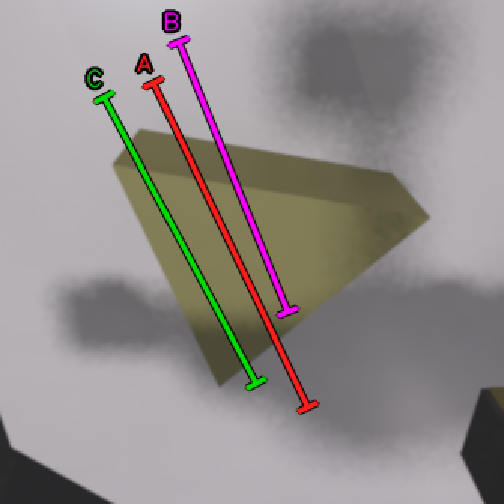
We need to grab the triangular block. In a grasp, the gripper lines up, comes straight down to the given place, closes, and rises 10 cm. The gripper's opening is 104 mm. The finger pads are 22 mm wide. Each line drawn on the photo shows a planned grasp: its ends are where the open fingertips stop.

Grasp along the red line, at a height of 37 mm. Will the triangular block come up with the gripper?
No
